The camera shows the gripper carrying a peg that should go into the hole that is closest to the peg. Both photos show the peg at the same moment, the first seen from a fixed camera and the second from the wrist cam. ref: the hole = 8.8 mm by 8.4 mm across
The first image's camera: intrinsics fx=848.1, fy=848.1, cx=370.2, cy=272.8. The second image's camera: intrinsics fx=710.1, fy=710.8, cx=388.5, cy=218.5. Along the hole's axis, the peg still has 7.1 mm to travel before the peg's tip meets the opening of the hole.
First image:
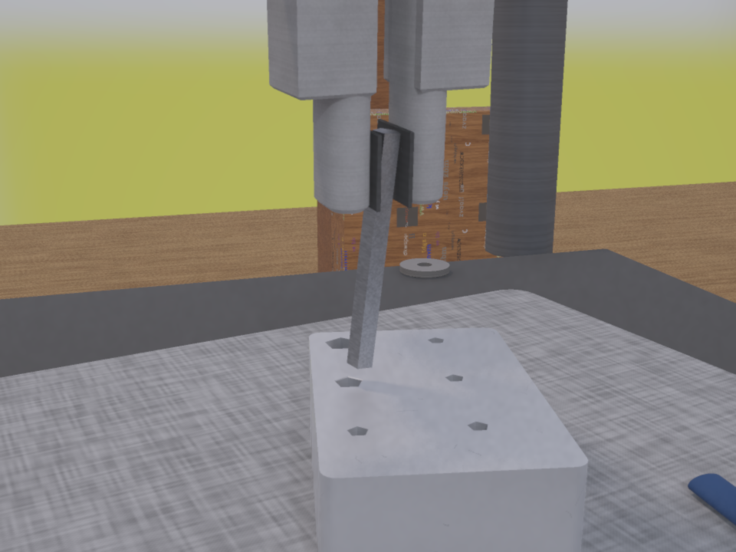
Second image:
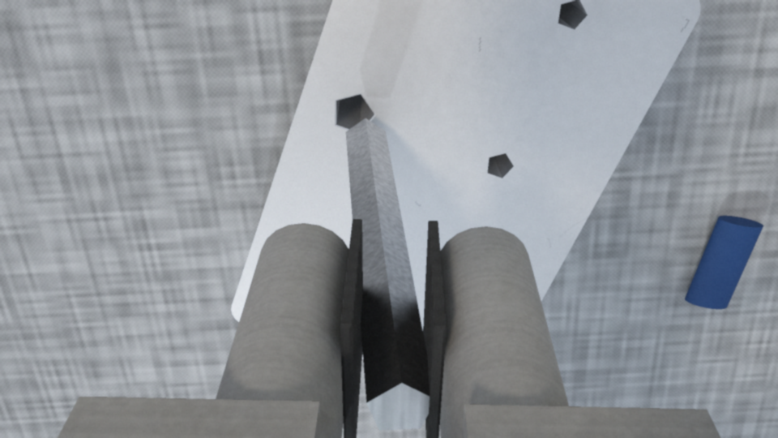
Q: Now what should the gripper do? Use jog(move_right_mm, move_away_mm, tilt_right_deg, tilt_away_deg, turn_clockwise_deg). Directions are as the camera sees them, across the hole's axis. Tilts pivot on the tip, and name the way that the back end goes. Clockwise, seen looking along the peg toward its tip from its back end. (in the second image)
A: jog(-3.0, -2.7, -4, -5, 20)
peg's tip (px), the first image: [360, 363]
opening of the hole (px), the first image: [348, 382]
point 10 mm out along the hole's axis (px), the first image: [348, 353]
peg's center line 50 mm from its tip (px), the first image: [377, 215]
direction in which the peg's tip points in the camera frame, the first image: [-0.11, 0.94, 0.33]
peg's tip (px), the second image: [365, 137]
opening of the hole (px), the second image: [353, 113]
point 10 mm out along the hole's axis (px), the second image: [352, 129]
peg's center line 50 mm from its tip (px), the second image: [384, 280]
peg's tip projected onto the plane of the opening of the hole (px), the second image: [366, 126]
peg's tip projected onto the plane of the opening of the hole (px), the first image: [360, 383]
